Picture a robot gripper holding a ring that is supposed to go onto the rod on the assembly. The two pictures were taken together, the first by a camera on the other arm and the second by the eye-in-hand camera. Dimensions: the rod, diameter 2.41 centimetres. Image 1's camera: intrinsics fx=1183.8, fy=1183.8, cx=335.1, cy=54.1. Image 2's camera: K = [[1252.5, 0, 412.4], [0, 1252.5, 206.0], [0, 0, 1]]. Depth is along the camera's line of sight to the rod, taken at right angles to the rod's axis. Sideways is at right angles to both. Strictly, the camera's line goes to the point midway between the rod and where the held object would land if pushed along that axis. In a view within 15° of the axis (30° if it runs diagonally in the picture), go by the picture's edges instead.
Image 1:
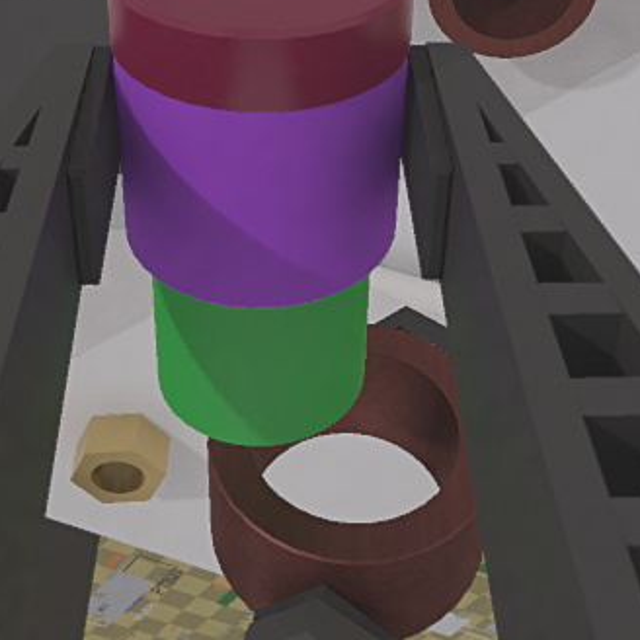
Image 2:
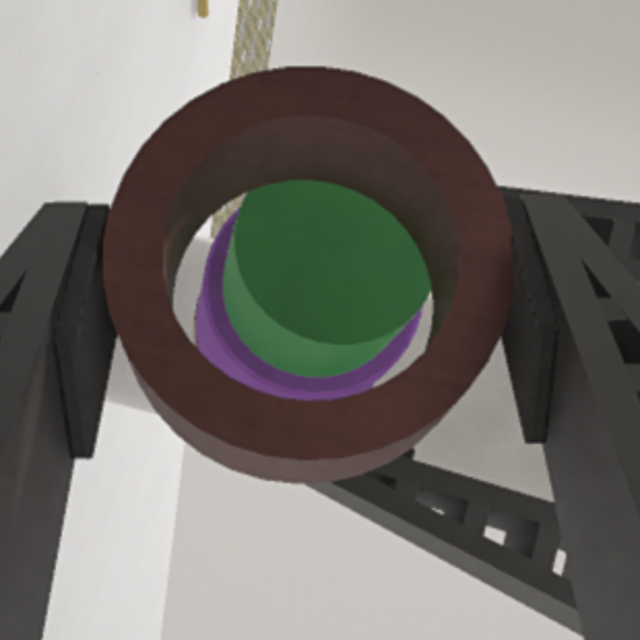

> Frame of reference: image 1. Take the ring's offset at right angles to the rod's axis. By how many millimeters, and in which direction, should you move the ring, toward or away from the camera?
3 mm toward the camera

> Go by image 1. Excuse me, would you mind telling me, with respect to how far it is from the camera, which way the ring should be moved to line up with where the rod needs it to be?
Nearer the camera

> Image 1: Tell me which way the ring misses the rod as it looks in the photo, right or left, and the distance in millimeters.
Right, 11 millimeters

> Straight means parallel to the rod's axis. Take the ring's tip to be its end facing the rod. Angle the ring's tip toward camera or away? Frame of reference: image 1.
away

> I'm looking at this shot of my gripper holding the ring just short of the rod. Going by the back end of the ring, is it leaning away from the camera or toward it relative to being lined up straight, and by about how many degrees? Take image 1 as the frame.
Away from the camera, 5°
